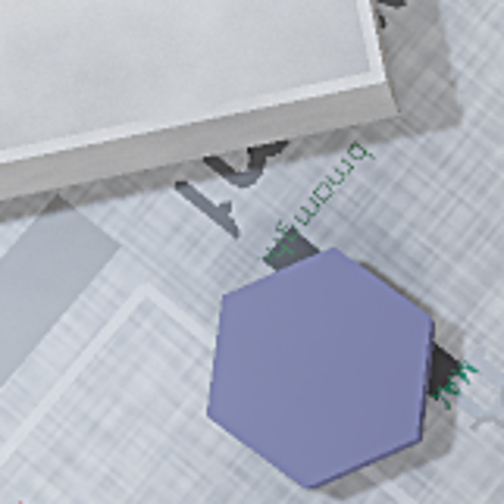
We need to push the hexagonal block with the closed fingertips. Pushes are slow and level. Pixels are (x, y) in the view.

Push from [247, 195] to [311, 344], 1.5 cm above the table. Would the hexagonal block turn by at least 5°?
No.

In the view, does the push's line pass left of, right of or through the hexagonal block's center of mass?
Through it

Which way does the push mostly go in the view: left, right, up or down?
down
